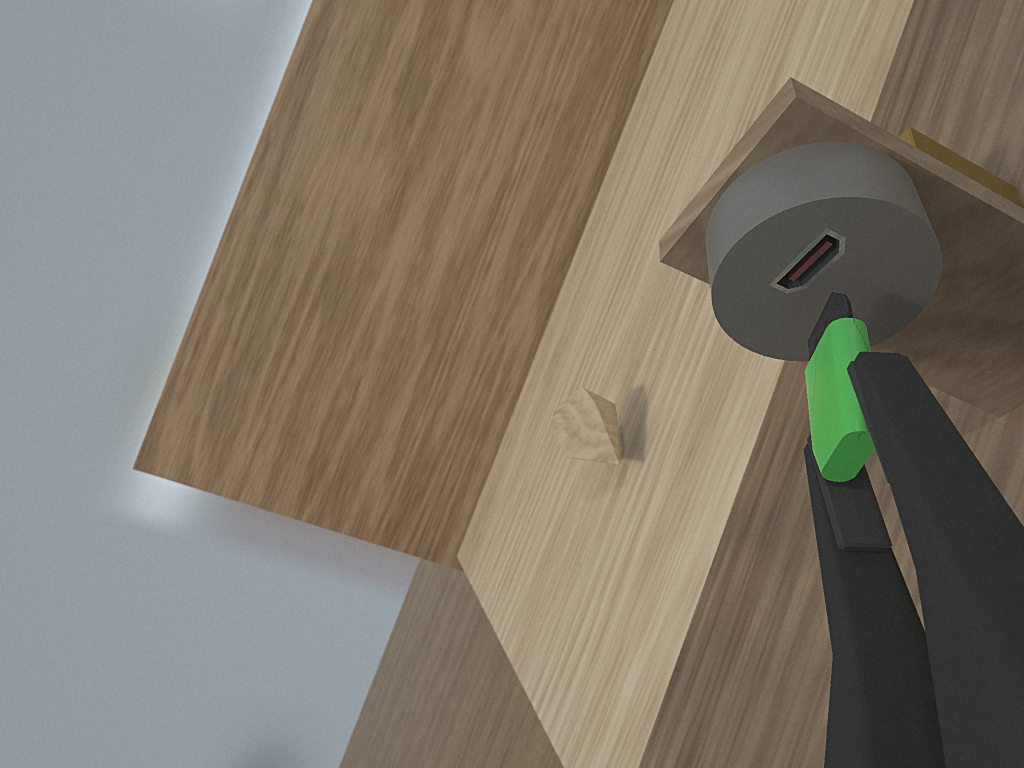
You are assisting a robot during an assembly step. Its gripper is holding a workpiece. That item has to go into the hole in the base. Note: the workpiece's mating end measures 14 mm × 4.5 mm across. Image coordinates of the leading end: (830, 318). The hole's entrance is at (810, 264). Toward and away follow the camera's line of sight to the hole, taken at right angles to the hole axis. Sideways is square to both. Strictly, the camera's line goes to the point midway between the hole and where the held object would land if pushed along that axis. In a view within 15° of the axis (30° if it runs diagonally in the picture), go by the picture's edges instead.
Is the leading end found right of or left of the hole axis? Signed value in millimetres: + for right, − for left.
1.1
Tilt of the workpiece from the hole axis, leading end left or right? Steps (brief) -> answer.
Leading end at (830, 318)
30 mm back along its center line: (845, 432)
If it were straight, that would be at (859, 434)
The difference has a component of 12.9 px left
At about 6.07 px/mm, that's 12.9 / 6.07 = 2.1 mm
Its rear end leans asin(2.1 / 30) = 4° that way, so its leading end points right
=> Right
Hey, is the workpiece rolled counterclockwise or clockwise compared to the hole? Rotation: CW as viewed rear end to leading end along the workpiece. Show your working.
Across its leading end, its midline runs from (819, 316) to (841, 319)
Matched to the hole, that would run from (821, 313) to (839, 322)
So it's rolled about 23° counterclockwise
=> Counterclockwise
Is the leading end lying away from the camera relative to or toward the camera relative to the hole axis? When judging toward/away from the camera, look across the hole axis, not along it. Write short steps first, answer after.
Leading end at (830, 318), hole at (810, 264)
Gap along the axis ≈ 6.7 mm
Pushed straight in, it lands at (824, 296)
Its miss has a component of 34.2 px away from the camera
Scale that way ≈ 3.55 px/mm
Offset = 34.2 / 3.55 = 9.6 mm
=> Away
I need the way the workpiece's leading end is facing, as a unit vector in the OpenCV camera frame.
[0.18, -0.74, 0.64]
